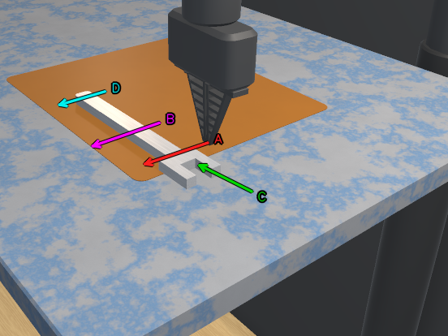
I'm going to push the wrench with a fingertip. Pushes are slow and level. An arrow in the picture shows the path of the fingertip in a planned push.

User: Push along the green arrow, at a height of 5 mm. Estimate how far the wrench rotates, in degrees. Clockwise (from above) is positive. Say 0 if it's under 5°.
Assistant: 0
